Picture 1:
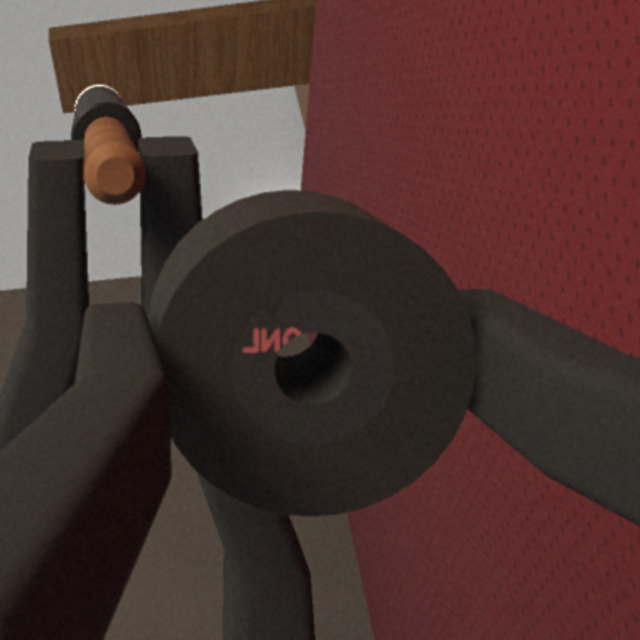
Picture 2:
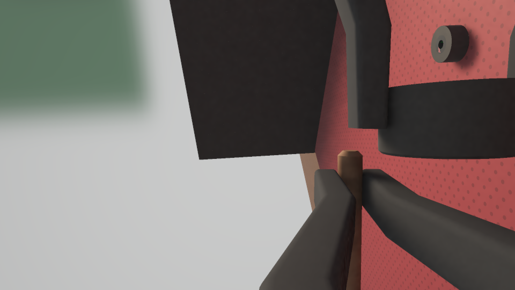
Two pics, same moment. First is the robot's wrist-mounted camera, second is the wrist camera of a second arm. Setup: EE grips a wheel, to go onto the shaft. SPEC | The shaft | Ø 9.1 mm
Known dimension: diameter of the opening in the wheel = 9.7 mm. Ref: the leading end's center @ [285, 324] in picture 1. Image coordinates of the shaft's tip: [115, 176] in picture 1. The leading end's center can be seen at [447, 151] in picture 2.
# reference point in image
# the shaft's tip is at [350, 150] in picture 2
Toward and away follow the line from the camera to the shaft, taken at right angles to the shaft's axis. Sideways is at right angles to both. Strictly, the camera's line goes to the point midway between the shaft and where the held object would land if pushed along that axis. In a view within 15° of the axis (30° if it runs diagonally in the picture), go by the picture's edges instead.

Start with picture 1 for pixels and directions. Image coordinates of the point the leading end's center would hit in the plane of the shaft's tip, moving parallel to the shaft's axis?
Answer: [283, 322]

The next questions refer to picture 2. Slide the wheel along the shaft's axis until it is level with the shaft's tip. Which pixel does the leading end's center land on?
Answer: [447, 156]

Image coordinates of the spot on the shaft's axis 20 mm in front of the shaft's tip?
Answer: [350, 96]

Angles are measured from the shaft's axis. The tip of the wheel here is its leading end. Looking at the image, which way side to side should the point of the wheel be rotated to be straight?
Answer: Left

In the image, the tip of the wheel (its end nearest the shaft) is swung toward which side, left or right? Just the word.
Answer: right

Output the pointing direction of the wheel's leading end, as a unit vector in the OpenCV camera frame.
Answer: [0.04, 1.00, 0.07]

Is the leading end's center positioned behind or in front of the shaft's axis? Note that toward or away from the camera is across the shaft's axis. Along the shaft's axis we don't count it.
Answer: in front

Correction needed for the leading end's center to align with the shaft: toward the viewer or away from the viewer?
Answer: away

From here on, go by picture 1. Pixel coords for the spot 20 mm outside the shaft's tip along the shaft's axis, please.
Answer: [120, 196]

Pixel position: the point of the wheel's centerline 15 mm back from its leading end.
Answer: [305, 356]
